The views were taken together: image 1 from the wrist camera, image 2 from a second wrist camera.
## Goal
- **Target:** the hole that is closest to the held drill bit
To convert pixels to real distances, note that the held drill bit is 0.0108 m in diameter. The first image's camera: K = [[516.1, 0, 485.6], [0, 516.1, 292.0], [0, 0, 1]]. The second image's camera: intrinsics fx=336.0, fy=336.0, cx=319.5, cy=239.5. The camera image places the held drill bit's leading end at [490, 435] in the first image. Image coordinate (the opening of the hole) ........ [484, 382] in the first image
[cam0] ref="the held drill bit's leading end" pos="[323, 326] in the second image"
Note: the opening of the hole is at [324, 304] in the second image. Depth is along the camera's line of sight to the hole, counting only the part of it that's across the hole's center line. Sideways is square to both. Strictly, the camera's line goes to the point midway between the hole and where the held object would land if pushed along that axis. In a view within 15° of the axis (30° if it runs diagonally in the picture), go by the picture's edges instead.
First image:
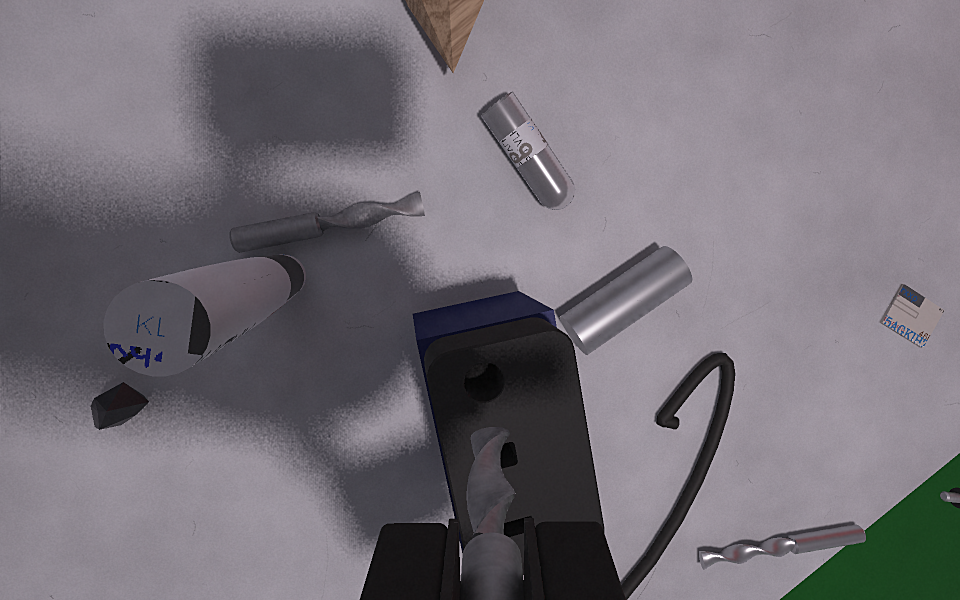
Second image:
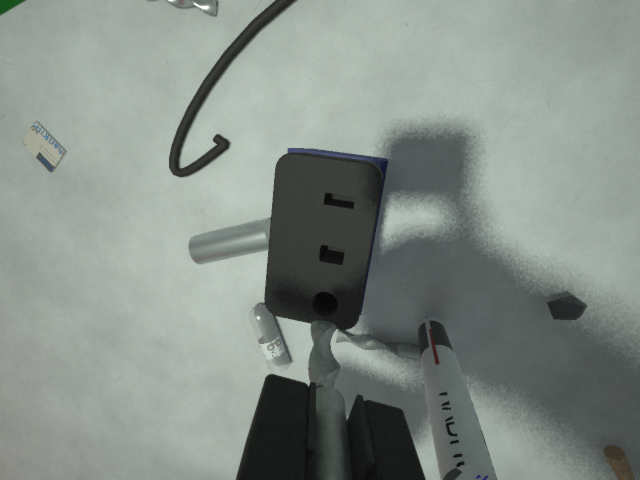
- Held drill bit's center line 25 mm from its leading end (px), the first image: [490, 490]
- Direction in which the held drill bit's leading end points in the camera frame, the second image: [0.00, -0.22, 0.98]
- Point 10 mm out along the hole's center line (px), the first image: [489, 392]

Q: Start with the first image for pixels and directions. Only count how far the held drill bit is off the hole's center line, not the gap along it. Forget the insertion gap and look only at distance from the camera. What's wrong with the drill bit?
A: Too far from the camera.
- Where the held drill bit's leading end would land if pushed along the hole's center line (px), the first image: [475, 399]

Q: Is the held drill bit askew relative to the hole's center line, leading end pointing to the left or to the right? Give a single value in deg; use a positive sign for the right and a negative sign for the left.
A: 11

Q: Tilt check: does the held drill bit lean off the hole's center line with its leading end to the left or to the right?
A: Right
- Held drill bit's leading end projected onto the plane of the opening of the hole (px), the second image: [334, 296]
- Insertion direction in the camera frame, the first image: [-0.16, -0.12, 0.98]
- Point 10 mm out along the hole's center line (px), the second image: [321, 313]
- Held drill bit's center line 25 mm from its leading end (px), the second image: [324, 360]
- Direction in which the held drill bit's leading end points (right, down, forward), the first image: [0.00, -0.22, 0.98]
